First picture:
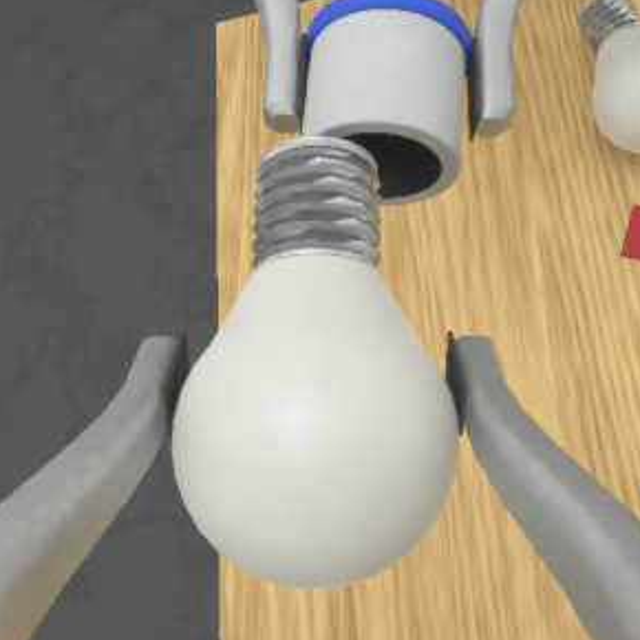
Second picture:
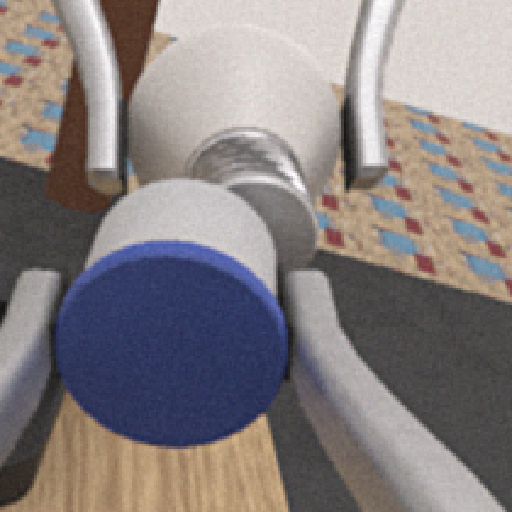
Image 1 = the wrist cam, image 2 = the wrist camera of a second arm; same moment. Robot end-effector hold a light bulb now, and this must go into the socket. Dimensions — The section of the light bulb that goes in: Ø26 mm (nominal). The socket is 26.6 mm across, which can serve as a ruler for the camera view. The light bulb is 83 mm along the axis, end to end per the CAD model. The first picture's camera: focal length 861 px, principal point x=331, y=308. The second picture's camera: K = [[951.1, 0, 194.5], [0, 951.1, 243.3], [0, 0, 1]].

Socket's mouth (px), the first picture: x=379, y=167
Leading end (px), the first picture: x=317, y=167
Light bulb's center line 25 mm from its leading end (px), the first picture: x=316, y=278
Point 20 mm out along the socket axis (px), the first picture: x=372, y=252
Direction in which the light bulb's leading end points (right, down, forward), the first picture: [0.00, -0.93, 0.37]
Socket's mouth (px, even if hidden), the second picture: x=184, y=262
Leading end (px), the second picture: x=252, y=239
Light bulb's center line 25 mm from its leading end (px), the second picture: x=243, y=186
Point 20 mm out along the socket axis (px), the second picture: x=191, y=216
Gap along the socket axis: 3 mm
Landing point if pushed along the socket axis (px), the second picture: x=252, y=247
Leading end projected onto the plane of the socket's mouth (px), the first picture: x=318, y=153

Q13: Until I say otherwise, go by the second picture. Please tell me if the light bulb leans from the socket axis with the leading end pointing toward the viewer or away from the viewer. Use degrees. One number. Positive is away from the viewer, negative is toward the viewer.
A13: -0.4

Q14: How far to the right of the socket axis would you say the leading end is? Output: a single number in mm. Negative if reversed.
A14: 12

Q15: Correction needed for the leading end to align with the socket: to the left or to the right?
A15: Left

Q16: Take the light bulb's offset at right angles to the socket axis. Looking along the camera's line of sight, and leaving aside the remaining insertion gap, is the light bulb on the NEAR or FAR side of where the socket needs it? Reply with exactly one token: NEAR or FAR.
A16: NEAR

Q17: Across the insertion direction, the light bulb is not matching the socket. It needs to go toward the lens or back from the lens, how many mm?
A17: Back from the lens, 4 mm.

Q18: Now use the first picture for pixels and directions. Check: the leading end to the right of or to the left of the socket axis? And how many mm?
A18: 13 mm left

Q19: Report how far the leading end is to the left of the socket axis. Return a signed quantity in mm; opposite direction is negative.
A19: 13
